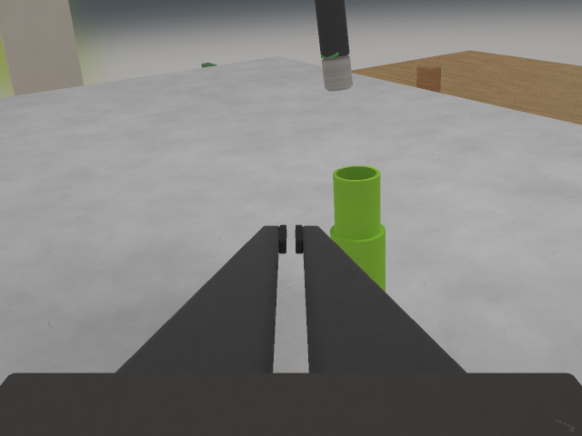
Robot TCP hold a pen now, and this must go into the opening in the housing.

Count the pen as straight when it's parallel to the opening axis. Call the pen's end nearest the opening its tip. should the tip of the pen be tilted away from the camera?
yes
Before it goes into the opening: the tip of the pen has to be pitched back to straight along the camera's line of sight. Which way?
Away from the lens
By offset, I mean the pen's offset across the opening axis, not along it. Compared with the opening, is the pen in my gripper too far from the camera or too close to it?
It's too far from the camera.
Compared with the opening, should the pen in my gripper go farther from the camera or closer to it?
It should go closer to the camera.
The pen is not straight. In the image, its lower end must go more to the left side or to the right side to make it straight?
left
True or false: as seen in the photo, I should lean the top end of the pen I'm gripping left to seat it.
False
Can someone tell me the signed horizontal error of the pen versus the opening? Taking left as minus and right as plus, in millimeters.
-6.0 mm
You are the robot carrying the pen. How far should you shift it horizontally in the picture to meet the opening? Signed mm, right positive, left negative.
+6.0 mm
